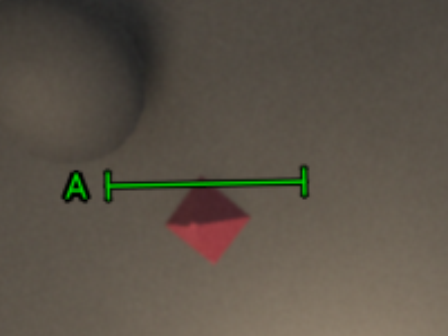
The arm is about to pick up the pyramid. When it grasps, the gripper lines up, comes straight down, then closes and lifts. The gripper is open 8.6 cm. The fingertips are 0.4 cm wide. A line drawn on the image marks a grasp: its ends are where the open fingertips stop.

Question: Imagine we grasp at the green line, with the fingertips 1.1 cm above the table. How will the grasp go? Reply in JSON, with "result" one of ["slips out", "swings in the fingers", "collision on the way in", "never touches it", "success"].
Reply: {"result": "never touches it"}
